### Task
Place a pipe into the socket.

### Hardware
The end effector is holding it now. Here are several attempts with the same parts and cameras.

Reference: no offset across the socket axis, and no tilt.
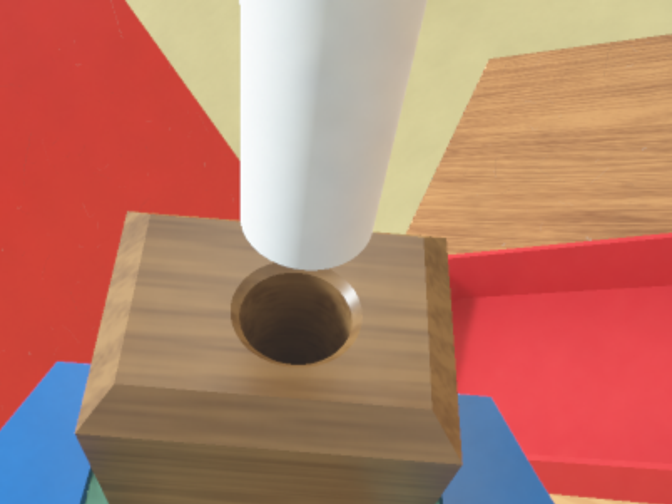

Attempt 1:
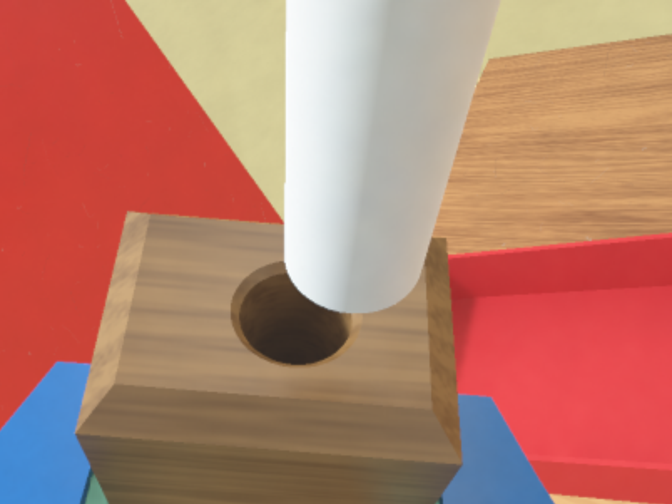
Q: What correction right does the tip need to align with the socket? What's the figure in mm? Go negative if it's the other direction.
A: -3
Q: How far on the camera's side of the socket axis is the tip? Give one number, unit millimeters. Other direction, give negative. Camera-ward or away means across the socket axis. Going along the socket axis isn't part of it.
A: 2
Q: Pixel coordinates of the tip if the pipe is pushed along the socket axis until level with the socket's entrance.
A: (334, 345)

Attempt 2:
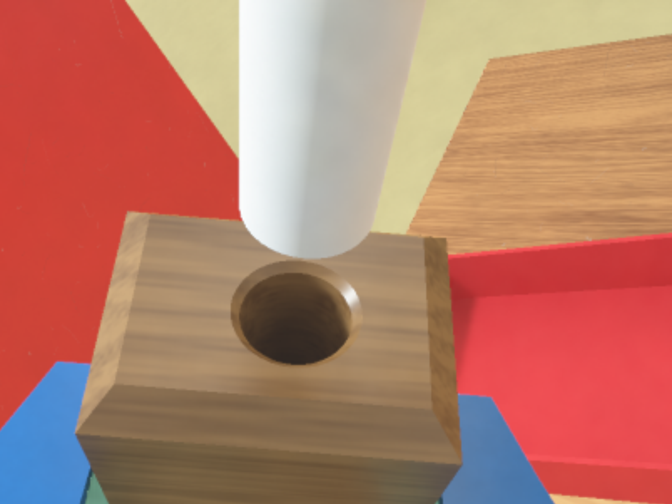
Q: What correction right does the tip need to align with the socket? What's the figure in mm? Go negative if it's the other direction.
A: 0
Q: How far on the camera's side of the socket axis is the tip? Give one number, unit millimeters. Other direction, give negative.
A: 0
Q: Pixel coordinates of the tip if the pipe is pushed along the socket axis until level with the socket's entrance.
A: (295, 311)

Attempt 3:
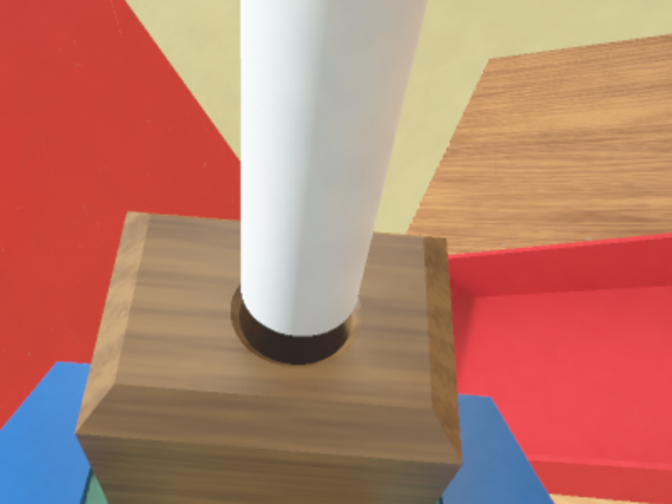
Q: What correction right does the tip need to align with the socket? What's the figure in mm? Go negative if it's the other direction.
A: 0
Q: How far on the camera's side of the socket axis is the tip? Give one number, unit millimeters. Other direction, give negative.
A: 0
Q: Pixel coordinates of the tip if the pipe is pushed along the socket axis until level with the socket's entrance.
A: (296, 311)

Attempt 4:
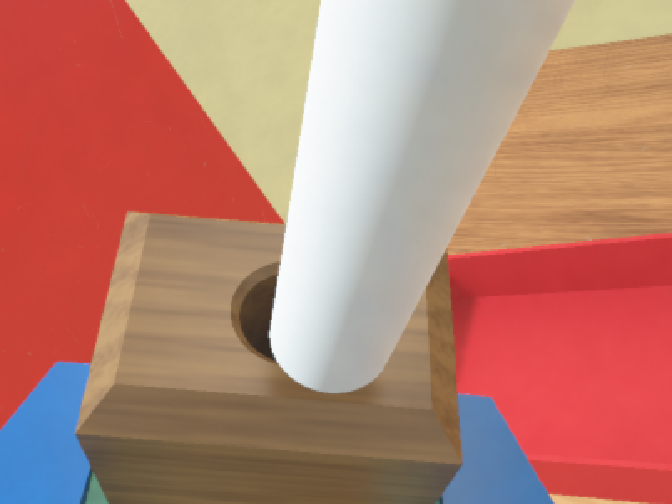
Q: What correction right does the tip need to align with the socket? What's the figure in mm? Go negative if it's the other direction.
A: -2
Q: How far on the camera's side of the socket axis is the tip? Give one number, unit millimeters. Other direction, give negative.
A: 3
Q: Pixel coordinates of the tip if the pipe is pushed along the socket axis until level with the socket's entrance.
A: (326, 360)

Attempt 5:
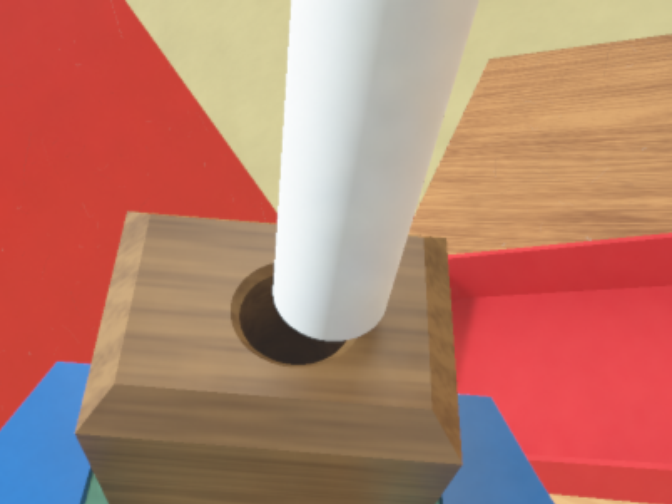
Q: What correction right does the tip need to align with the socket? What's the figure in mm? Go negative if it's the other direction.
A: -2
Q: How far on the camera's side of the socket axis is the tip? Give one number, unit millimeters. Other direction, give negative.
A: 0
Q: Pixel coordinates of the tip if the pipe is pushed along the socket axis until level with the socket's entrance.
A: (327, 310)

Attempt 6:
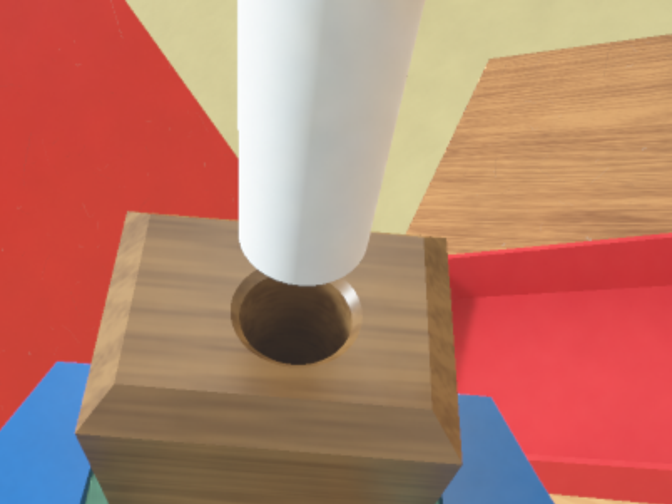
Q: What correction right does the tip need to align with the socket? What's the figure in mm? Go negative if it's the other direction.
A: 0
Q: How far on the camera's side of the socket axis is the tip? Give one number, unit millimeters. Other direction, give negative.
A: 0
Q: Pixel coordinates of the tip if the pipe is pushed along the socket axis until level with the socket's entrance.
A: (294, 311)

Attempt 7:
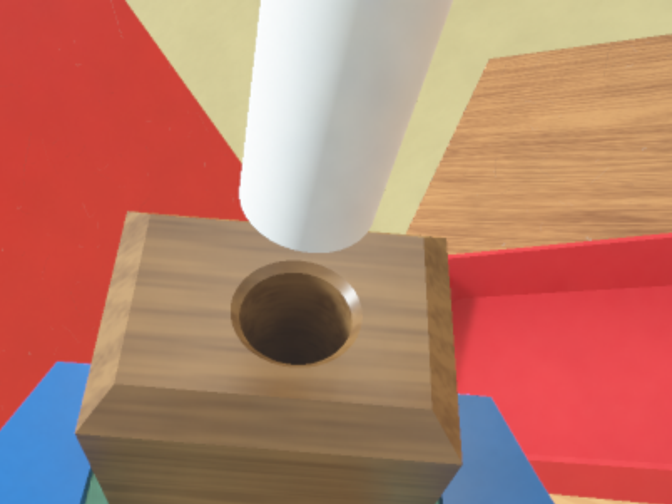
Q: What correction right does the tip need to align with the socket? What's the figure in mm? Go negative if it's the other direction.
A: 0
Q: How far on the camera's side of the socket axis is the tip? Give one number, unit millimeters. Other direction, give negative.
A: 0
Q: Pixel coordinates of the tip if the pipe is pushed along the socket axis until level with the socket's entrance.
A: (295, 312)
